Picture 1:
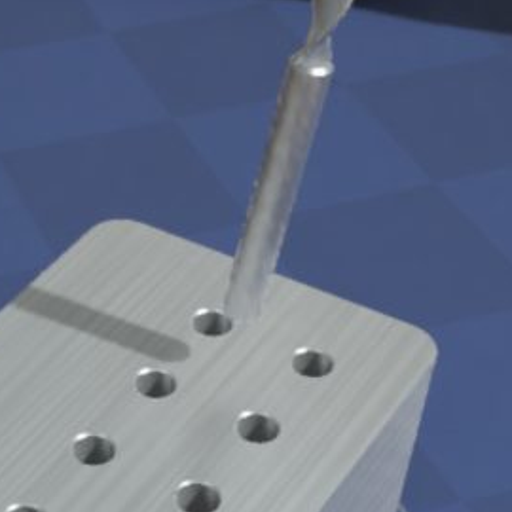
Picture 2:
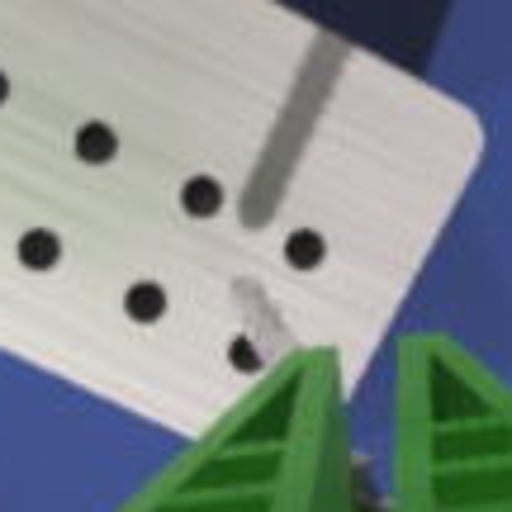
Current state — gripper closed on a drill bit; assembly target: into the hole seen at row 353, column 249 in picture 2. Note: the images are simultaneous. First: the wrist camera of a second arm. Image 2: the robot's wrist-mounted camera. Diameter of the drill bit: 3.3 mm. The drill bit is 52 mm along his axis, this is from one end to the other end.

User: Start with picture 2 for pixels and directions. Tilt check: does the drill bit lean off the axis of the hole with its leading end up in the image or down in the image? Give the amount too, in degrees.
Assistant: 7° up
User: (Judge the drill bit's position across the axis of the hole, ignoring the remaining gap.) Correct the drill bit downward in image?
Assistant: Yes
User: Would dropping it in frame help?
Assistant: Yes
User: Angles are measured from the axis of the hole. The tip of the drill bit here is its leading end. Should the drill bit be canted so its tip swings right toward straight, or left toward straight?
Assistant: Right
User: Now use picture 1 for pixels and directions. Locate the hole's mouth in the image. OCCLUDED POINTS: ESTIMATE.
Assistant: (311, 362)
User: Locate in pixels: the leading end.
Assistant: (240, 312)
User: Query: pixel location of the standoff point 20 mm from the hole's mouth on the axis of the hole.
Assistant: (346, 167)
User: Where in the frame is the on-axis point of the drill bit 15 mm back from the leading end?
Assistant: (284, 159)
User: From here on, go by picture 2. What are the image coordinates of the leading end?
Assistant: (245, 291)
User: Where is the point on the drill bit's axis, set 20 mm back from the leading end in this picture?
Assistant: (301, 384)
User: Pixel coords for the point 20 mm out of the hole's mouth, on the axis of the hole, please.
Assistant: (295, 417)
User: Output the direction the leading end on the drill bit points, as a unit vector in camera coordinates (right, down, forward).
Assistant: [-0.26, -0.33, 0.91]
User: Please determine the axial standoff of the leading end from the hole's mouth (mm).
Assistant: 6.3
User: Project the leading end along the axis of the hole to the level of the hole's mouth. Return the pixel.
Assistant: (231, 274)
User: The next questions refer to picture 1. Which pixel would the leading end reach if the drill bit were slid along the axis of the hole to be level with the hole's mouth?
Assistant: (233, 369)
